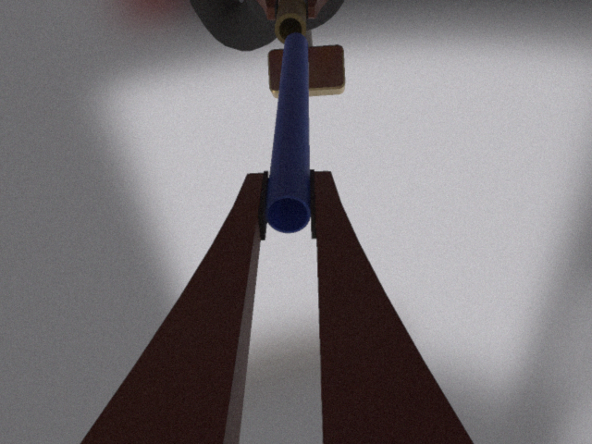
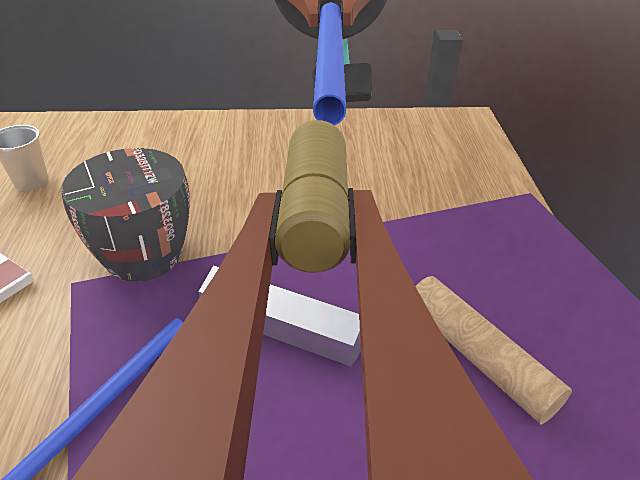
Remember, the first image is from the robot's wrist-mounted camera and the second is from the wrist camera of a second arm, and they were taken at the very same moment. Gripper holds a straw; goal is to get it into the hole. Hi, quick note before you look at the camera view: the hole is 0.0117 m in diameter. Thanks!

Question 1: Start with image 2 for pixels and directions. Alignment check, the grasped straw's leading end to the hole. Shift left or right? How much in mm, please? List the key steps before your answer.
Tip at (329,110), hole at (317,147)
Gap along the axis ≈ 28.8 mm
Pushed straight in, it lands at (329,148)
Its miss has a component of 11.7 px right
Scale that way ≈ 3.57 px/mm
Offset = 11.7 / 3.57 = 3.3 mm
=> left, 3.3 mm
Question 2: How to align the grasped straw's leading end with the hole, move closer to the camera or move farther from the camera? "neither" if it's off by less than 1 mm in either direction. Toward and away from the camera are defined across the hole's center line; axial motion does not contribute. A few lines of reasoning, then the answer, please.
Tip at (329,110), hole at (317,147)
Gap along the axis ≈ 28.8 mm
Pushed straight in, it lands at (329,148)
Its miss has a component of 1.3 px farther from the camera
Scale that way ≈ 3.28 px/mm
Offset = 1.3 / 3.28 = 0.4 mm
=> neither
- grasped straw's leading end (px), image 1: (296,45)
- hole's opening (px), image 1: (290,29)
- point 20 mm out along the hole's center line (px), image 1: (289,41)
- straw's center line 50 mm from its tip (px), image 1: (294,83)
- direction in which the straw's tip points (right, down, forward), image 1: [0.01, -0.57, 0.82]
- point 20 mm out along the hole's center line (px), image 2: (319,119)
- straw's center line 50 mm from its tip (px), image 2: (330,63)
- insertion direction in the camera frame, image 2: [-0.02, 0.56, -0.83]
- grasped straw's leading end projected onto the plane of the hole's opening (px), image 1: (296,28)
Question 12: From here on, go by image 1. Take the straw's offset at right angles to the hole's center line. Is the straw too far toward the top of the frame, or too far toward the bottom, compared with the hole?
Too far toward the top
